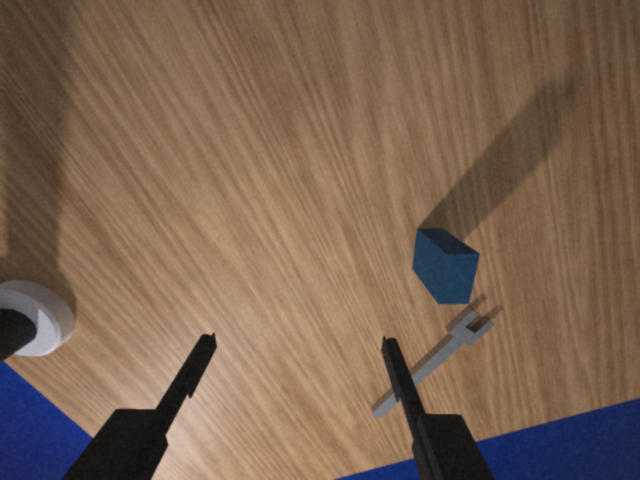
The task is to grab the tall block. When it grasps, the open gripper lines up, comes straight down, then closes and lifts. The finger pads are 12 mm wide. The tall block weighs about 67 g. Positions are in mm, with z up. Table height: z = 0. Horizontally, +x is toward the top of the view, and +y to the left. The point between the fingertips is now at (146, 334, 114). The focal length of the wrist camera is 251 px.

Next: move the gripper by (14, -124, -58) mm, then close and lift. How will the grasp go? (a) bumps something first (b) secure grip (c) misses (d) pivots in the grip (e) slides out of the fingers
b
